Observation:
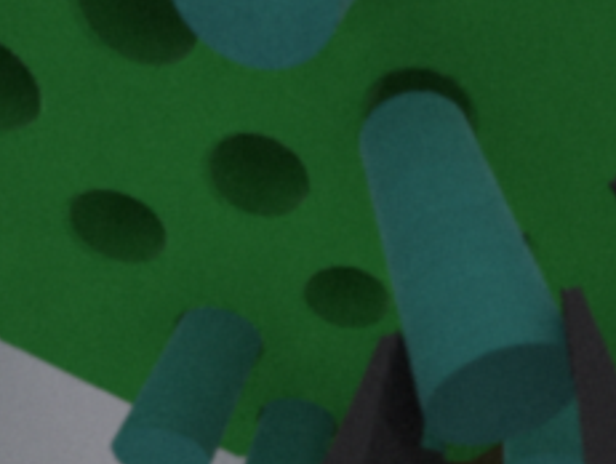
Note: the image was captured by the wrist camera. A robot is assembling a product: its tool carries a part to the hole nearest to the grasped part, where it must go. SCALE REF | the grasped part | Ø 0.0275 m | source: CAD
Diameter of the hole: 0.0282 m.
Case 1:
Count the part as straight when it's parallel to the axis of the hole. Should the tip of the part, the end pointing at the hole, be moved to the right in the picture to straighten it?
Yes
